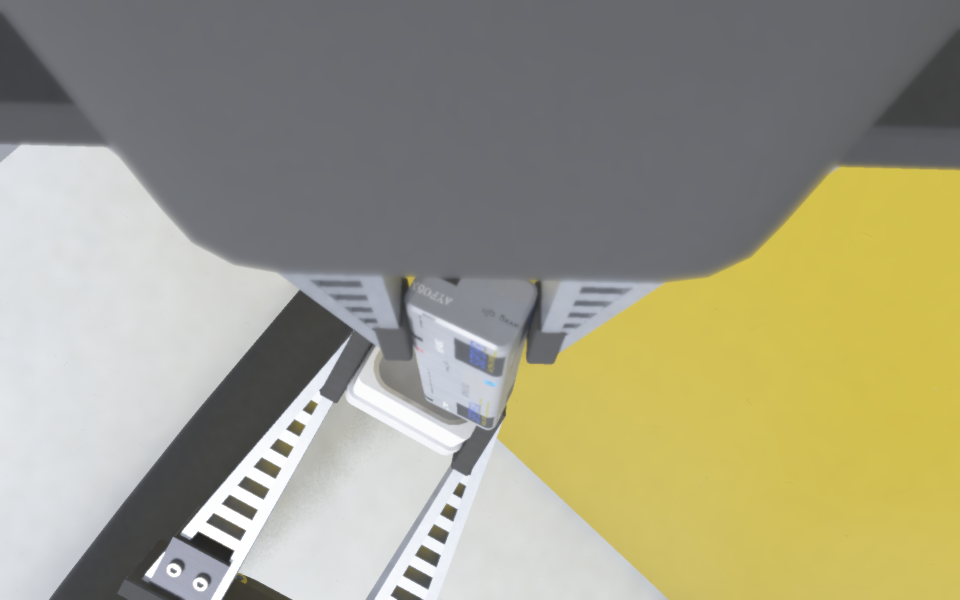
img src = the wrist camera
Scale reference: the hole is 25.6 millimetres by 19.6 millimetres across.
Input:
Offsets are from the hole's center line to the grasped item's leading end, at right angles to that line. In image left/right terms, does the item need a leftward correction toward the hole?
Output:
Yes
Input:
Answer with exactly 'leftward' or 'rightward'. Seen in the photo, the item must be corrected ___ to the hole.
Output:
leftward
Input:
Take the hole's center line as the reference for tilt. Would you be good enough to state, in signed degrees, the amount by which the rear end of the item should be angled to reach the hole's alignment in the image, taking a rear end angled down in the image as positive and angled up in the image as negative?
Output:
+3°
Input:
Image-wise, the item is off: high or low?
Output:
Low
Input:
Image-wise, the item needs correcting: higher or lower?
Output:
Higher
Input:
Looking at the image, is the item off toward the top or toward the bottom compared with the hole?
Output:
It's off toward the bottom of the image.
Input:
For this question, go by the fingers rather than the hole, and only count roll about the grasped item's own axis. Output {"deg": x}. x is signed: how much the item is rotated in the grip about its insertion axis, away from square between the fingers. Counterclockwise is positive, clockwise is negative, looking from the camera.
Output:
{"deg": -25}
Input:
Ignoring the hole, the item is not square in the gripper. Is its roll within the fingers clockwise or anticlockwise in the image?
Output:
Clockwise
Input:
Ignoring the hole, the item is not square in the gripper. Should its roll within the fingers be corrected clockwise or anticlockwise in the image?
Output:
Anticlockwise
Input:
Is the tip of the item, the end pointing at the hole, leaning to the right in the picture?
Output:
Yes
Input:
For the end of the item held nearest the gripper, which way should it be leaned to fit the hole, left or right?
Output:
right
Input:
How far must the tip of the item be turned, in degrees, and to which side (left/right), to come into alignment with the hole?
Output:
12 degrees, left
